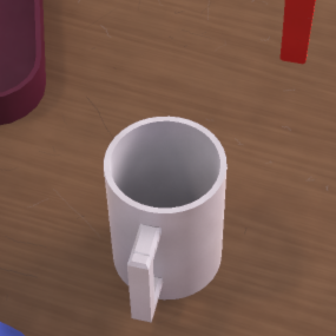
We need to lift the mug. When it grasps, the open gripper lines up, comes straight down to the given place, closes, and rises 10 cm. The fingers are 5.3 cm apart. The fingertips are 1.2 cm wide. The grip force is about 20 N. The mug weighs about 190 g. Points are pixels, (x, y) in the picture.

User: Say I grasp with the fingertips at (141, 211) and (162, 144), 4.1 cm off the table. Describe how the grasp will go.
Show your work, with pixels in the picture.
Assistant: Way in: clear.
The fingers overlap it by 5.1 cm from their tips.
Width at the pads: 1.1 cm
Once gripped, the pads press on it head-on.
Weight: about 190 g
Center of mass: (163, 225), 3.8 cm horizontally from the middle of where it's gripped
The pads can hold that.
Answer: It's held firmly, and lifts cleanly.
